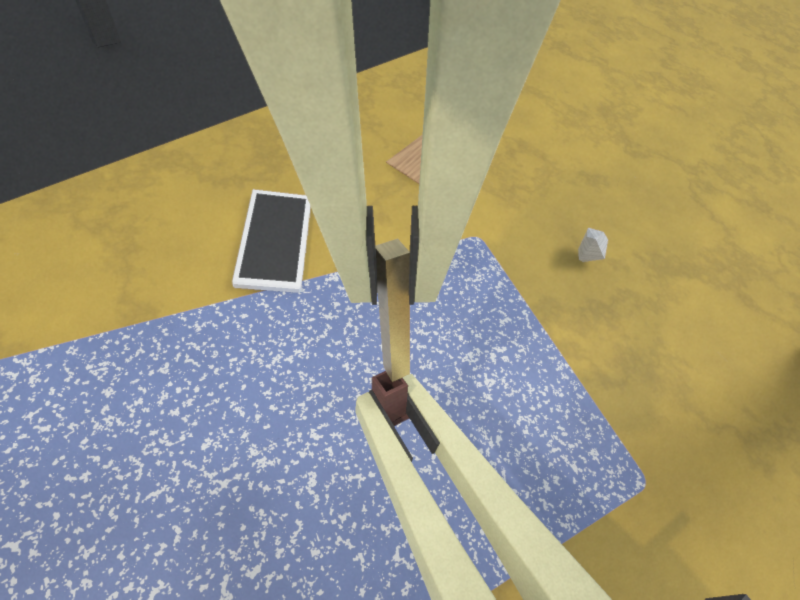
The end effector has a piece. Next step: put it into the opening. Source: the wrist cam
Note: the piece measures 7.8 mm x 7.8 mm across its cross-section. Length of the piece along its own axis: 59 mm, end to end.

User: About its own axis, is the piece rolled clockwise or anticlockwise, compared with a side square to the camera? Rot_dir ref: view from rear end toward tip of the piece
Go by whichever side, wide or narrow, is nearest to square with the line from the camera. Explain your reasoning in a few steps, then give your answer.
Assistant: Across its tip, its midline runs from (387,374) to (405,366)
Square to the camera, that would run from (386,370) to (406,370)
So it's rolled about 25° anticlockwise
=> anticlockwise

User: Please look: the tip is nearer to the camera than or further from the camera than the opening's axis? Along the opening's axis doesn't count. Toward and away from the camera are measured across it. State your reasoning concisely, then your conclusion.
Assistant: Tip at (396,370), opening at (389,380)
Gap along the axis ≈ 4.5 mm
Pushed straight in, it lands at (396,377)
Its miss has a component of 3.4 px further from the camera
Scale that way ≈ 2.05 px/mm
Offset = 3.4 / 2.05 = 1.7 mm
=> further

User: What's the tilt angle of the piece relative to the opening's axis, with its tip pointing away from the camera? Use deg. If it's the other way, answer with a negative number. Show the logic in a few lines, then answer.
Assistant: Tip at (396,370)
50 mm back along its center line: (392,272)
If it were straight, that would be at (403,270)
The difference has a component of 2.5 px nearer to the camera
At about 2.03 px/mm, that's 2.5 / 2.03 = 1.2 mm
Its rear end leans asin(1.2 / 50) = 1° that way, so its tip points further from the camera
=> 1

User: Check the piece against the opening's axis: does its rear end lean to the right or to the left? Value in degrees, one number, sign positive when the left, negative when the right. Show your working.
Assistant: Tip at (396,370)
50 mm back along its center line: (392,272)
If it were straight, that would be at (403,270)
The difference has a component of 10.2 px to the left
At about 3.26 px/mm, that's 10.2 / 3.26 = 3.1 mm
Its rear end leans asin(3.1 / 50) = 4° that way, so its tip points to the right
=> 4

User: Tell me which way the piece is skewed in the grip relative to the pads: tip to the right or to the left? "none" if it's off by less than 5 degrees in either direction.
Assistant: none

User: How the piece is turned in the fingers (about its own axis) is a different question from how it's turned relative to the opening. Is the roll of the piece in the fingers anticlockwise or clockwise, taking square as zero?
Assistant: anticlockwise
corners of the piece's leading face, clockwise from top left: (383,367), (400,359), (410,373), (392,381)
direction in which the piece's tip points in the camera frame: [0.03, 0.71, 0.70]
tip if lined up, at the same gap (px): (390,373)
